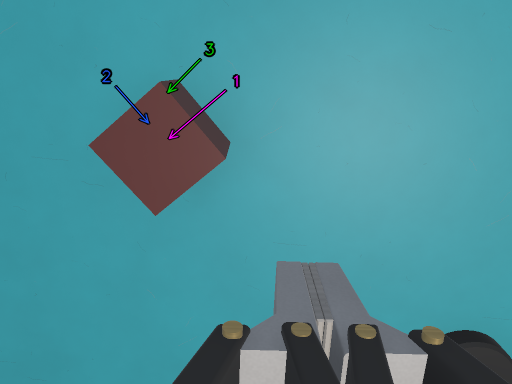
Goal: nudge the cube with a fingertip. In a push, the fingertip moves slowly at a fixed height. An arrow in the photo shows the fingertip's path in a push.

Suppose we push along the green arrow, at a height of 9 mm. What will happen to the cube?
It slides, and turns counterclockwise by about 25° (seen from above).

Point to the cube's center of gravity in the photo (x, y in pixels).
(167, 143)
